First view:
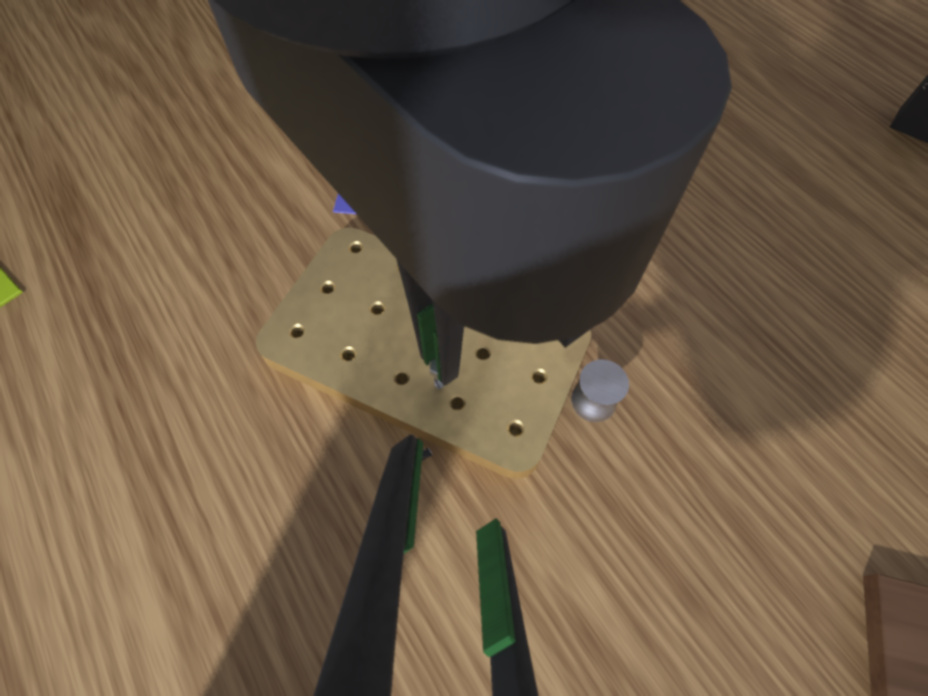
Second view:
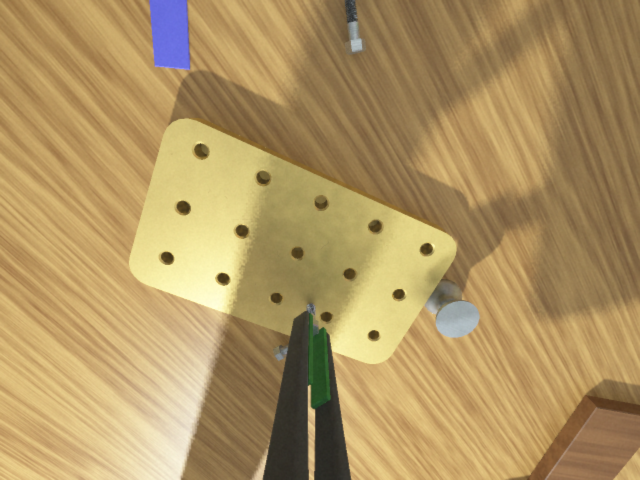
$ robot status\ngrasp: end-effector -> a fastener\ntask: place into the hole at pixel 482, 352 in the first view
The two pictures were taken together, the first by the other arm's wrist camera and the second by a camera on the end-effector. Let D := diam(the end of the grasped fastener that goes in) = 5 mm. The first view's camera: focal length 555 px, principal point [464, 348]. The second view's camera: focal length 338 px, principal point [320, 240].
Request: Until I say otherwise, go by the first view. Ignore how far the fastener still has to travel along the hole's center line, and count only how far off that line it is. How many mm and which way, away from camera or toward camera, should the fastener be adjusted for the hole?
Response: 17.8 mm away from the camera.
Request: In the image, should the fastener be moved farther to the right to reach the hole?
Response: Yes
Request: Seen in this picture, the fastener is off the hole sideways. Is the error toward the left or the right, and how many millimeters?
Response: Toward the left, 21.3 mm
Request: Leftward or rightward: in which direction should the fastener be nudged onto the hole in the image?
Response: Rightward
